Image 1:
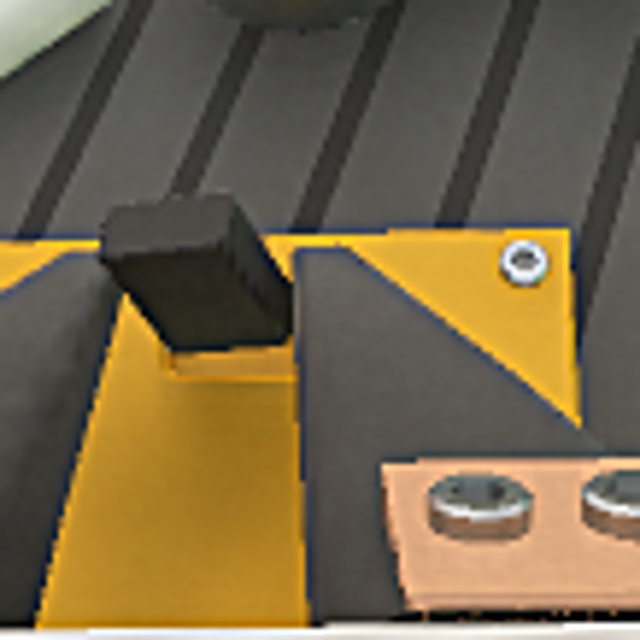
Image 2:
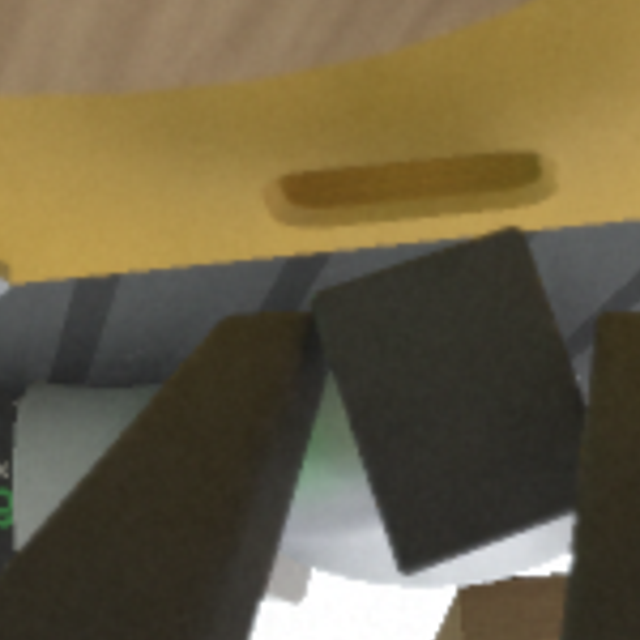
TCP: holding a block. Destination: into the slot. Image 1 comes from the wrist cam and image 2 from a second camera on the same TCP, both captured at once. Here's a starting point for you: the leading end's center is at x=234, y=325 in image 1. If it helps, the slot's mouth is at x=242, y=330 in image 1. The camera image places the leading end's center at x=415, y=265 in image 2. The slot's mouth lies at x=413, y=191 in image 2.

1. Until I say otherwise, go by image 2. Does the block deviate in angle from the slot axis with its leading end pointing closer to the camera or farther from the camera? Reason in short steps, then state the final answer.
If it were straight, the block would be seen about 73° from end-on
It's seen about 81° from end-on
Its back end leans 81 - 73 = 8° farther from the camera, so its leading end points closer to the camera
Answer: closer
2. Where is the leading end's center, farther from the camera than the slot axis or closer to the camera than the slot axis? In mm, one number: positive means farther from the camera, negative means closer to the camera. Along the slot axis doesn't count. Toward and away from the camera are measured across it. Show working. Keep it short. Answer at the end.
Image 2: leading end at x=415, y=265, slot at x=413, y=191
Image 1: leading end at x=234, y=325, slot at x=242, y=330
Let g be the gap along the axis, d the offset away from image 2's camera, and s the offset to the right in image 2
s ≈ -0.3 mm
In image 2 it looks 5.3 mm out along the axis: 0.95 g + 0.32 d = 5.3
In image 1 it looks 1.0 mm out along the axis: 0.45 g + 0.81 d + 0.38 s = 1.0
Solving: g = 6.3 mm, d = -2.1 mm
Answer: -2.1
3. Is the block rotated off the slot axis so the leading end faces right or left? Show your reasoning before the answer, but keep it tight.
Leading end at x=415, y=265
20 mm back along its center line: x=507, y=534
If it were straight, that would be at x=436, y=547
The difference has a component of 72.6 px right
At about 14.69 px/mm, that's 72.6 / 14.69 = 4.9 mm
Its back end leans asin(4.9 / 20) = 14° that way, so its leading end points left
Answer: left
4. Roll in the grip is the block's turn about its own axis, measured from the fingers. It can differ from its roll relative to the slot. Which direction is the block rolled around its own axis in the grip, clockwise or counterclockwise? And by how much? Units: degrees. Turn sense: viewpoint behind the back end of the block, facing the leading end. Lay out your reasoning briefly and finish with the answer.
Across its leading end, its midline runs from x=314, y=300 to x=513, y=232
Square in the fingers, that would run from x=316, y=302 to x=513, y=229
So it's rolled about 10° clockwise
Answer: clockwise, 10 deg
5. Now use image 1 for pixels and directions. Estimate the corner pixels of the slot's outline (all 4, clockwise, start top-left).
x=170, y=291, x=321, y=288, x=319, y=371, x=162, y=373
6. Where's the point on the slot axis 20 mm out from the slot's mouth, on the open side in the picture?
x=214, y=254
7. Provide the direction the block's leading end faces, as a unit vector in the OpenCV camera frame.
[0.39, 0.62, 0.68]
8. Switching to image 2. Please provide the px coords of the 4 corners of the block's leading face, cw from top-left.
x=312, y=293, x=516, y=223, x=511, y=240, x=316, y=306
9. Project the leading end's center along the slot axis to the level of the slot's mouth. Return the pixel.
x=408, y=181
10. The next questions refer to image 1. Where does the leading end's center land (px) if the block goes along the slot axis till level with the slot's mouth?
x=242, y=347
